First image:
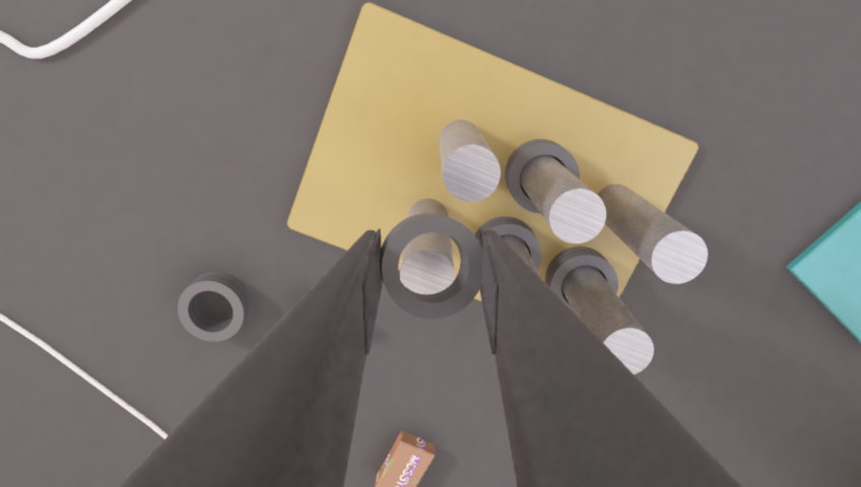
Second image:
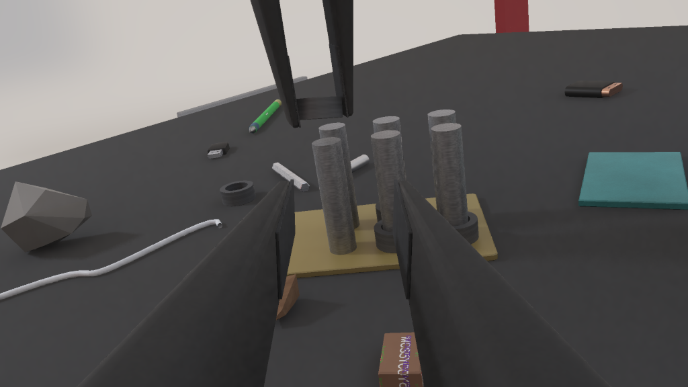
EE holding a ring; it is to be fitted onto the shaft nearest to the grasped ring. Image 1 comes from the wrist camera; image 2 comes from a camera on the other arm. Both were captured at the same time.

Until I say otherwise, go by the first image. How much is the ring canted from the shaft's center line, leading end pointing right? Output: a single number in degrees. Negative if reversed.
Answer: -8.1
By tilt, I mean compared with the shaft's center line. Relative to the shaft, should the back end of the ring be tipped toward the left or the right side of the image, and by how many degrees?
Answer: Toward the left side, 8.1 degrees
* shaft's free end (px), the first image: [427, 276]
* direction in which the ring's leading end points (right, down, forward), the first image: [-0.14, -0.10, 0.98]
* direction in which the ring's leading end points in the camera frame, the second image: [0.06, 0.99, 0.13]
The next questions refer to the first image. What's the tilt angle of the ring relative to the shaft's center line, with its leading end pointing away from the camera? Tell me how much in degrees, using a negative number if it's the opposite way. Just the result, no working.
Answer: 11.3
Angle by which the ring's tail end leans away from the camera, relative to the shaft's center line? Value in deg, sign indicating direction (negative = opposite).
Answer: -11.3
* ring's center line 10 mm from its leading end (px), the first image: [433, 267]
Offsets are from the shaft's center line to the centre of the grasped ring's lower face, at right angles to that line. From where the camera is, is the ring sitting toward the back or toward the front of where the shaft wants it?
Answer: front
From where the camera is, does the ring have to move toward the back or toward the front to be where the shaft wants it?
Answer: back
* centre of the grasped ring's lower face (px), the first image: [427, 261]
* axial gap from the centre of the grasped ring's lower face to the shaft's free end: 11 mm
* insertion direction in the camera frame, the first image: [0.00, -0.30, 0.95]
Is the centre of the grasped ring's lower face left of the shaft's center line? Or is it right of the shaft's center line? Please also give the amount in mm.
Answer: 0 mm
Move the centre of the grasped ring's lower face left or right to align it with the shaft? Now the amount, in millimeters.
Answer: 0 mm
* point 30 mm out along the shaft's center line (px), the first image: [426, 321]
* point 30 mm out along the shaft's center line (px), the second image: [317, 84]
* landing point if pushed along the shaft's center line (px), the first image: [427, 249]
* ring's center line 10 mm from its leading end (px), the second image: [318, 99]
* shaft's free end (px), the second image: [326, 141]
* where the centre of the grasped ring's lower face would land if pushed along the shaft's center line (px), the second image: [322, 138]
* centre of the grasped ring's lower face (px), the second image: [319, 118]
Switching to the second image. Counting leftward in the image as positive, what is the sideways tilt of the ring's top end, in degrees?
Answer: -5.4°
